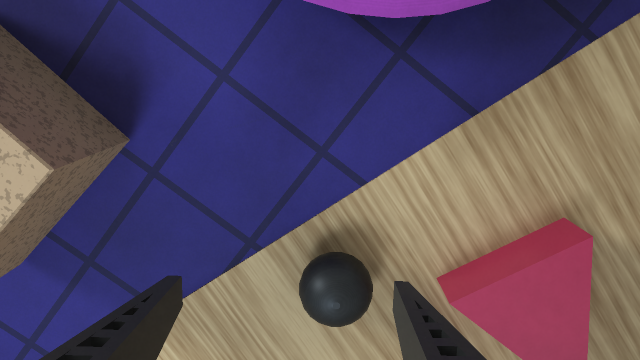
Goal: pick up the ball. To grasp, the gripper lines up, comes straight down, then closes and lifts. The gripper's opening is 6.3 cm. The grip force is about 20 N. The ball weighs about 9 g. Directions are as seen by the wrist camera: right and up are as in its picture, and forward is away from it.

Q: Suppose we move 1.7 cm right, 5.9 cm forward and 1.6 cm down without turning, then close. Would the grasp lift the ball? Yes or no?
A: Yes
